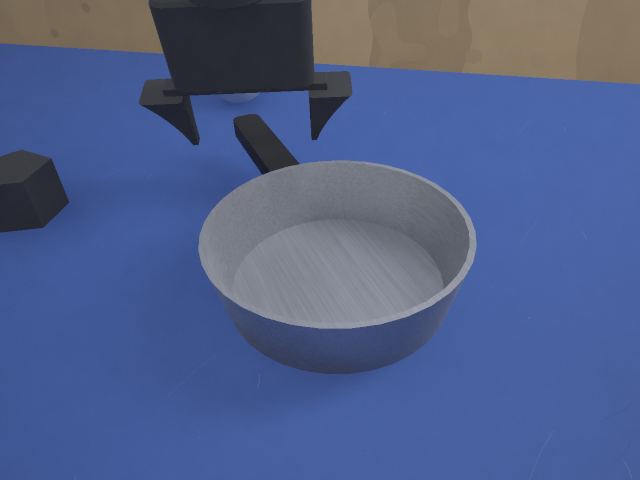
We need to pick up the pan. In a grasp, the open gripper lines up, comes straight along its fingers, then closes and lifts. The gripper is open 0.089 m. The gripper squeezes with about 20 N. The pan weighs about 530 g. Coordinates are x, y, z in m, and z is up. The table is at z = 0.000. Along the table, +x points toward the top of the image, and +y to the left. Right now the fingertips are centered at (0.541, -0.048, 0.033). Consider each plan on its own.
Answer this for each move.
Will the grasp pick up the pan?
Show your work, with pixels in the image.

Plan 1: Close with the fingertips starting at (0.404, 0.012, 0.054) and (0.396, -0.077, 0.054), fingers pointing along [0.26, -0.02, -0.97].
Open fingertips: (118, 220) and (277, 223)
Their height above the table: 0.054 m
Way in: clear.
Between the pads: nothing. They close 0.009 m short of it.
Answer: No.

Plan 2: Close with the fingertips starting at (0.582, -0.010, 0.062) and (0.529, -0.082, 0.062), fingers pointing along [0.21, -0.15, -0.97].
Open fingertips: (211, 85) and (295, 108)
Their height above the table: 0.062 m
Way in: clear.
Between the pads: nothing. They close 0.021 m short of it.
Answer: No.
